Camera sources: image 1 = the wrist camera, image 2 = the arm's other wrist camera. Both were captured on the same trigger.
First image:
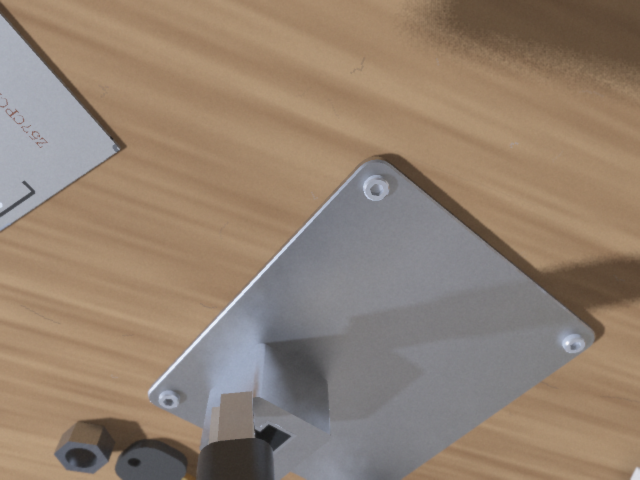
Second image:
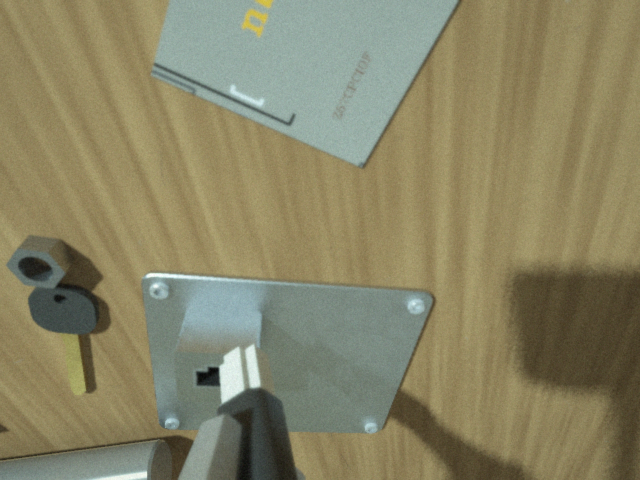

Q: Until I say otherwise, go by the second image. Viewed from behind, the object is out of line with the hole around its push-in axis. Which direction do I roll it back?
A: Clockwise
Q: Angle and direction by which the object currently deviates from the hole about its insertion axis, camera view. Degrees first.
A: 40° counterclockwise
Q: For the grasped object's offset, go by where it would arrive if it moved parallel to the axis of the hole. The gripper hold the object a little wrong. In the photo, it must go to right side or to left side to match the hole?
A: Left side
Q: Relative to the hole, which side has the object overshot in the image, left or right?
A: Right
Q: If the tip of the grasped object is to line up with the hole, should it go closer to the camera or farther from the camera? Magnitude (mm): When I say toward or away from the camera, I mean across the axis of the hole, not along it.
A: 13.4 mm farther
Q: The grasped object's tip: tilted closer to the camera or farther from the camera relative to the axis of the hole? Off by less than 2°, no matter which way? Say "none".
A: farther
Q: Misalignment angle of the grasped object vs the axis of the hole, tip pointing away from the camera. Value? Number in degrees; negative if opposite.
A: 3
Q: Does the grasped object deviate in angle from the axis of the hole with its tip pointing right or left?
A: left
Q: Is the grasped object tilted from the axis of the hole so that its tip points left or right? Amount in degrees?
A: 10° left
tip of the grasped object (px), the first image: (238, 413)
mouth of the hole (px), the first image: (265, 443)
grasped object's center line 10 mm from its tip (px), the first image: (237, 446)
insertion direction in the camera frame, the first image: [-0.03, -0.52, 0.85]
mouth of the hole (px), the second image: (216, 379)
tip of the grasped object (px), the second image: (244, 360)
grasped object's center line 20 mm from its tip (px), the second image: (252, 425)
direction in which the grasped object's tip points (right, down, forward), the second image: [-0.25, -0.54, 0.80]
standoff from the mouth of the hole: 3.2 mm
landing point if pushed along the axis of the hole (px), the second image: (245, 351)
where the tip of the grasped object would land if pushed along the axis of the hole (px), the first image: (239, 402)
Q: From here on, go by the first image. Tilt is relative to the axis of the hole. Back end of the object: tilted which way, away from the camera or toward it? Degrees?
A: Toward the camera, 10°
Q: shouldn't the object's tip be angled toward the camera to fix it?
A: yes
